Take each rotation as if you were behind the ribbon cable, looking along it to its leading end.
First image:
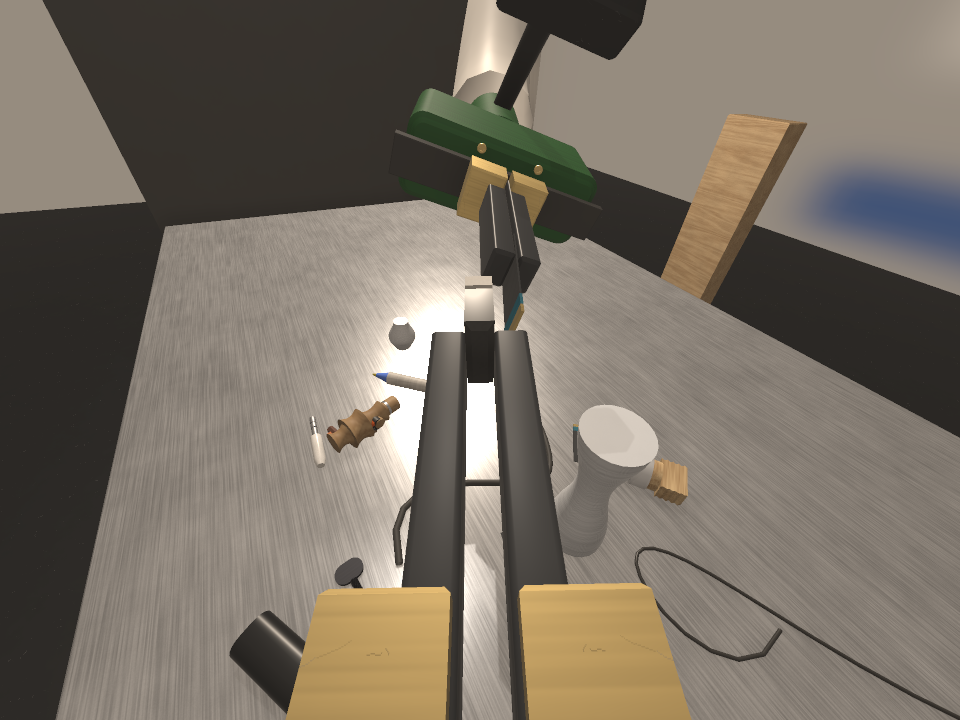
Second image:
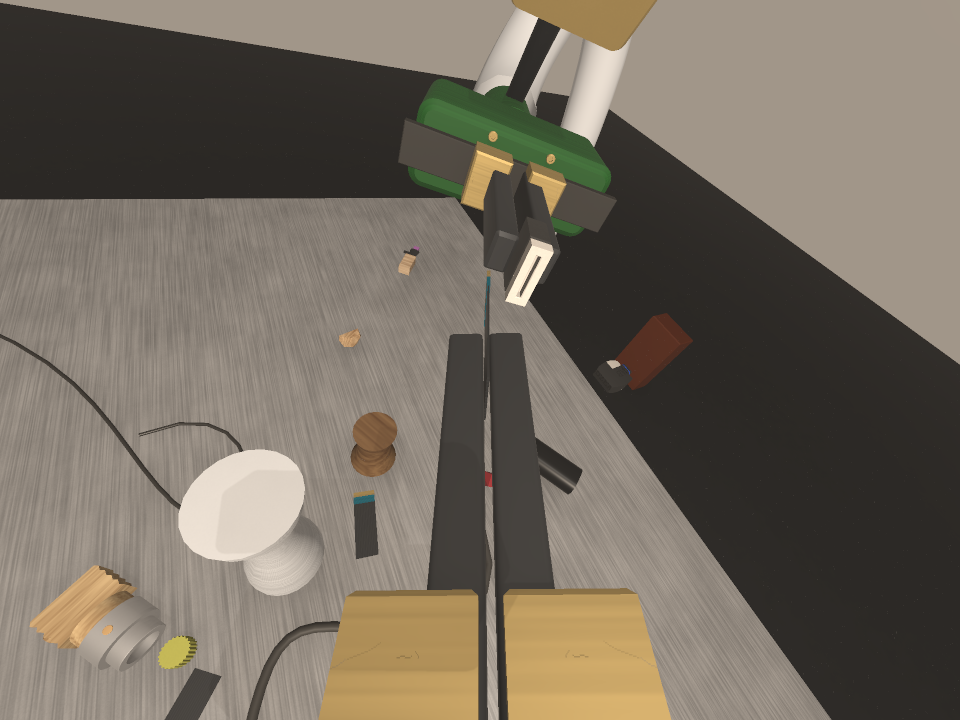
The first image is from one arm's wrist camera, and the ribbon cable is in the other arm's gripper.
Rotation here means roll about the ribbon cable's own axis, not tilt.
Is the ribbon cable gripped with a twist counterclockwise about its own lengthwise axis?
no
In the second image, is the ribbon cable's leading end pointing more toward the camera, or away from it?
away
